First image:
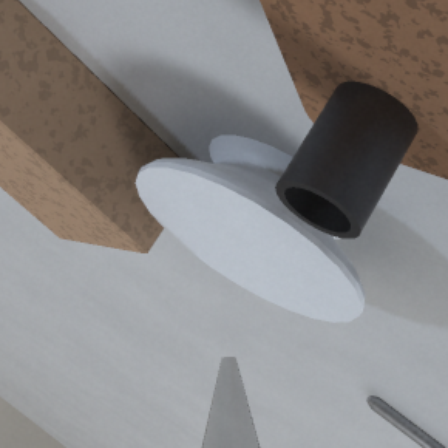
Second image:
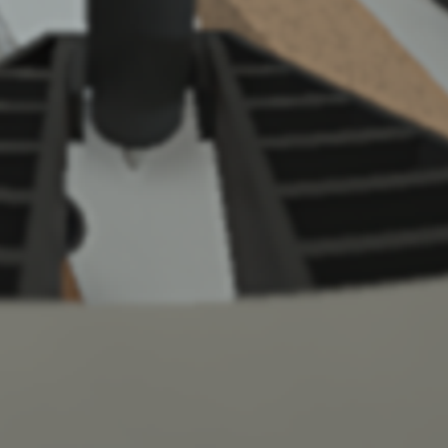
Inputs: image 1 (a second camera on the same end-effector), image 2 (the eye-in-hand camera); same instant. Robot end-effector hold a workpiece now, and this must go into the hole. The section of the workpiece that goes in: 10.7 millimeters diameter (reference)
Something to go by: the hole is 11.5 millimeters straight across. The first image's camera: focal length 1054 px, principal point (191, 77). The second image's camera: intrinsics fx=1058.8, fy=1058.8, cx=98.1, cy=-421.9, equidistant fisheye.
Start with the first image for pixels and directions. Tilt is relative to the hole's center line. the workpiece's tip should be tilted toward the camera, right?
yes
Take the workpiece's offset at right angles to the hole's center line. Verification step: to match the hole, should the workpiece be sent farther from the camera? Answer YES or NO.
YES
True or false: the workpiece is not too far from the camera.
True
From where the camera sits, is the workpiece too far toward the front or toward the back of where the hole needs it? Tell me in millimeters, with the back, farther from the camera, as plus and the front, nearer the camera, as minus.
-1 mm
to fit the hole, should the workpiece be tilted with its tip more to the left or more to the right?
right
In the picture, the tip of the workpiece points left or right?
left
